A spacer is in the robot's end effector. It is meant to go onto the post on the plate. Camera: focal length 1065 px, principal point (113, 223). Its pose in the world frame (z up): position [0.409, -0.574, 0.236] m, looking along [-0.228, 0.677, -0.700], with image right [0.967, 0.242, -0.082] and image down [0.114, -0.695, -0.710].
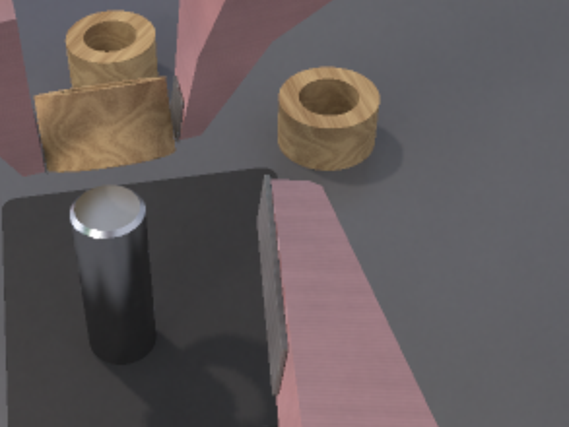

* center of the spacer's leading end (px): (110, 160)
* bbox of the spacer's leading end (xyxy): [45, 148, 175, 172]
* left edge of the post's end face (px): (74, 211)
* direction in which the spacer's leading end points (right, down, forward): [0.14, 0.98, 0.17]
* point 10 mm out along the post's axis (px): (103, 177)
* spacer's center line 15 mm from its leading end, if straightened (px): (105, 112)
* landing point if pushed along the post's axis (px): (113, 187)
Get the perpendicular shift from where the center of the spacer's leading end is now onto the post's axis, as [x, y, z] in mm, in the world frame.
[0.1, -7.3, 0.0]
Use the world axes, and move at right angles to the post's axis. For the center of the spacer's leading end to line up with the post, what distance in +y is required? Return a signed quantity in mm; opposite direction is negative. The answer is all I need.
-7.3
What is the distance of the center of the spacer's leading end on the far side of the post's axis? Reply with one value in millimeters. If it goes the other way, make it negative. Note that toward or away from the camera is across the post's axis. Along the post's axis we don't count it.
6.9
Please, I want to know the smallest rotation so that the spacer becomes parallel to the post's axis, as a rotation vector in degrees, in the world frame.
[32, 13, 0]
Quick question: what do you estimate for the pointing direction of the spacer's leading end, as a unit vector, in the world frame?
[0.21, -0.53, -0.82]
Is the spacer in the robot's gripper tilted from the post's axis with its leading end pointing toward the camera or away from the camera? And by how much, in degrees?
toward, 35°
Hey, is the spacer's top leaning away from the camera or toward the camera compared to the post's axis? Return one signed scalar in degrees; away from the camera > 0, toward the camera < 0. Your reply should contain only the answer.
35
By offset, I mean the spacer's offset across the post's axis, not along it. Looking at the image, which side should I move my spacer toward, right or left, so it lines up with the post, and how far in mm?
Left, 2.2 mm
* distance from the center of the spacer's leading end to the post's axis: 7.3 mm
